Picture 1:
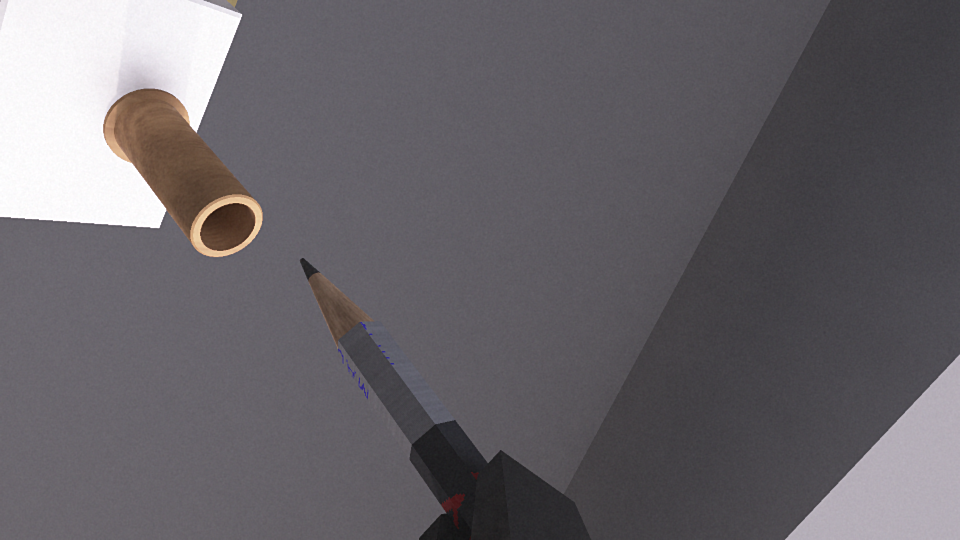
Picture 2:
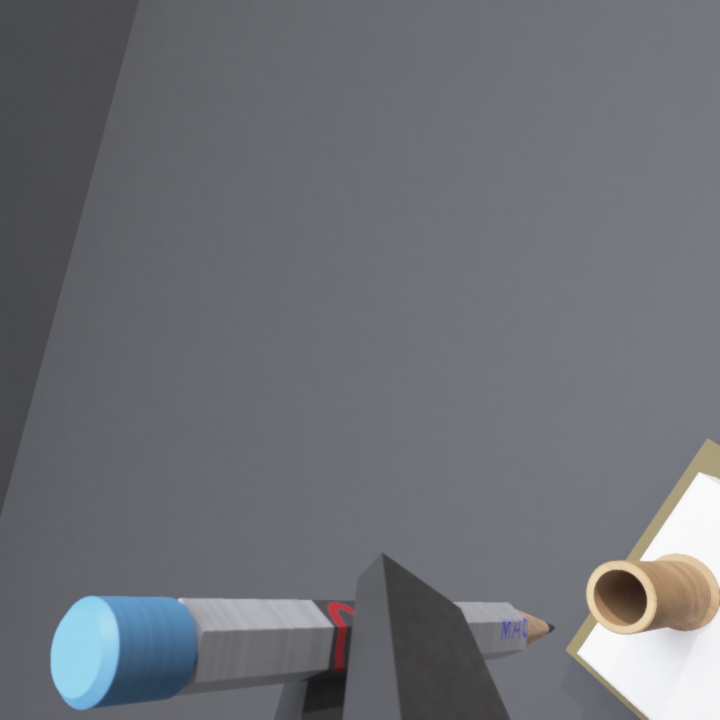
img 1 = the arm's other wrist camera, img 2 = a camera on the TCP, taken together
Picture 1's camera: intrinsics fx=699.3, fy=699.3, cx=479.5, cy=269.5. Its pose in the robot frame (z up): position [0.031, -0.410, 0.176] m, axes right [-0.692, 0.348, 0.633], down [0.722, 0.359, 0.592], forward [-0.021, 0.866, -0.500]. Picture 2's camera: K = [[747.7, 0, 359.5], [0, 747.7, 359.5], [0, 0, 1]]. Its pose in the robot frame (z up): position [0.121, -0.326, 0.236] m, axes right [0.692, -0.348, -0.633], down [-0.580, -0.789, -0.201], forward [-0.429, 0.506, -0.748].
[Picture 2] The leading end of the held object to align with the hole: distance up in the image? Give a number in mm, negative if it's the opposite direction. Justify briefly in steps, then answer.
Leading end at (552, 627), hole at (619, 597)
Gap along the axis ≈ 22.6 mm
Pushed straight in, it lands at (596, 621)
Its miss has a component of 20.4 px down in the image
Scale that way ≈ 4.74 px/mm
Offset = 20.4 / 4.74 = 4.3 mm
Final answer: 4.3

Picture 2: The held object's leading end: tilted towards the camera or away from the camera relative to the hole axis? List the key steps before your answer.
If it were straight, the held object would be seen about 26° from end-on
It's seen about 22° from end-on
Its tail end leans 26 - 22 = 4° towards the camera, so its leading end points away from the camera
Final answer: away

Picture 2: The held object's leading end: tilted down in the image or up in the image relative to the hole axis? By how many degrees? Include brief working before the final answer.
Leading end at (552, 627)
50 mm back along its center line: (425, 634)
If it were straight, that would be at (410, 649)
The difference has a component of 13.3 px up in the image
At about 6.95 px/mm, that's 13.3 / 6.95 = 1.9 mm
Its tail end leans asin(1.9 / 50) = 2° that way, so its leading end points down in the image
Final answer: down, 2°

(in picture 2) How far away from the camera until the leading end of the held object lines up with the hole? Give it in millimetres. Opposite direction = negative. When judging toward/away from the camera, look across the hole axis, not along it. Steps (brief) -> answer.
Picture 2: leading end at (552, 627), hole at (619, 597)
Picture 1: leading end at (301, 259), hole at (228, 227)
Let g be the gap along the axis, d the offset away from picture 2's camera, and s the offset downward in picture 2
s ≈ 4.3 mm
In picture 2 it looks 14.2 mm out along the axis: 0.36 g + 0.93 d - 0.03 s = 14.2
In picture 1 it looks 12.9 mm out along the axis: 0.7 g + 0.05 d - 0.72 s = 12.9
Solving: g = 22.4 mm, d = 6.7 mm
Final answer: -6.7
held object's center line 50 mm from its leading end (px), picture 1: (448, 461)
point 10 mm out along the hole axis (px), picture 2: (602, 599)
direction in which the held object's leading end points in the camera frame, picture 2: [0.59, 0.25, 0.77]
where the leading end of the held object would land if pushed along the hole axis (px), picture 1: (247, 197)

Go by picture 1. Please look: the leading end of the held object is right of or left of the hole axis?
right

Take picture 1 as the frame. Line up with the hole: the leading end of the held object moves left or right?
left
